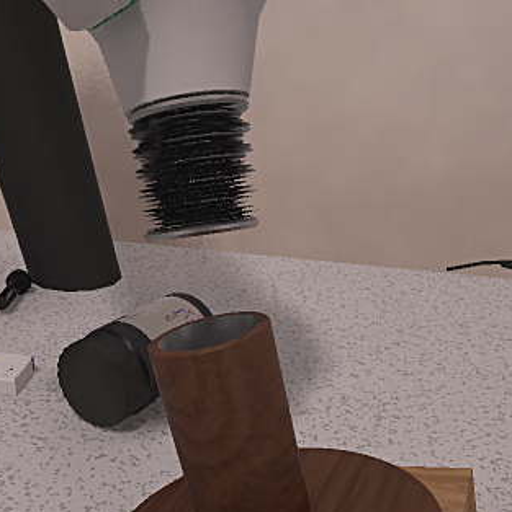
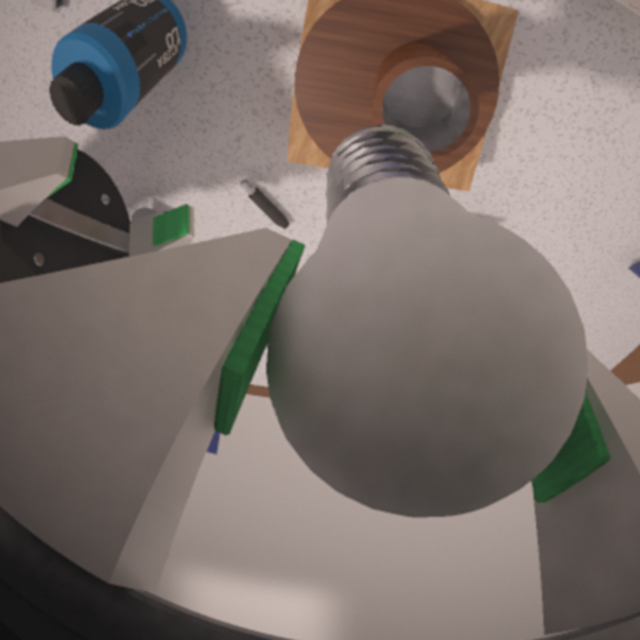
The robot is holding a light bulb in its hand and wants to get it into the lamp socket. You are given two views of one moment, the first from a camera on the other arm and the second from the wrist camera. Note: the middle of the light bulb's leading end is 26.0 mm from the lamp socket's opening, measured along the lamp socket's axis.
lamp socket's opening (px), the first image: (207, 332)
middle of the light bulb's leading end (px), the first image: (201, 234)
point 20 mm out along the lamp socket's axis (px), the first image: (188, 256)
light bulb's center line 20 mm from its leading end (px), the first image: (190, 136)
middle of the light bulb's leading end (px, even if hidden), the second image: (379, 172)
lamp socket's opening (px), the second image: (426, 110)
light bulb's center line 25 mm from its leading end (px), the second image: (394, 236)
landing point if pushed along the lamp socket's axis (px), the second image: (381, 138)
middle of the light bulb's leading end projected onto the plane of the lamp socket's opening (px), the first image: (228, 345)
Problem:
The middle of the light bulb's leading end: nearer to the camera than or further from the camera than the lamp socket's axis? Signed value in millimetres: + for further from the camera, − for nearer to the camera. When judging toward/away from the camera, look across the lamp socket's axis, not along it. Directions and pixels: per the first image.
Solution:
-16
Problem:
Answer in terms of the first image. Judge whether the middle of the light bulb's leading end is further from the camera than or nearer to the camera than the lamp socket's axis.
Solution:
nearer
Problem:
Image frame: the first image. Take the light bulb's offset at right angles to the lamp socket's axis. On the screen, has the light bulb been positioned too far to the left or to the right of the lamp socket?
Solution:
It has been positioned too far to the right.
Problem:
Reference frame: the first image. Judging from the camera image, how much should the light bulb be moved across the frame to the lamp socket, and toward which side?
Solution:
4 mm toward the left
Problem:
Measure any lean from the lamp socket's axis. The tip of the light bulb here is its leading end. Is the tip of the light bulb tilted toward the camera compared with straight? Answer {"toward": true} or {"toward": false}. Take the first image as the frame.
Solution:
{"toward": true}
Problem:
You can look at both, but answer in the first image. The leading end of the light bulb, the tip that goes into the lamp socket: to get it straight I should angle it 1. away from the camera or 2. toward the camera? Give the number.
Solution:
1
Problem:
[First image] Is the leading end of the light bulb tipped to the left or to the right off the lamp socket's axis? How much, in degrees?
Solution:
7.1° left
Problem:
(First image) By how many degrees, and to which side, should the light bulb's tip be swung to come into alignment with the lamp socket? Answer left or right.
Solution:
7.1 degrees, right
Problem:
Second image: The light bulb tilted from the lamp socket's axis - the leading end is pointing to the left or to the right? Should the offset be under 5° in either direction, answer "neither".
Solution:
left
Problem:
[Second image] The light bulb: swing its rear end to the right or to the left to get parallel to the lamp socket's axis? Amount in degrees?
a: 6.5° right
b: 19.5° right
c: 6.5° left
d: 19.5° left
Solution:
c
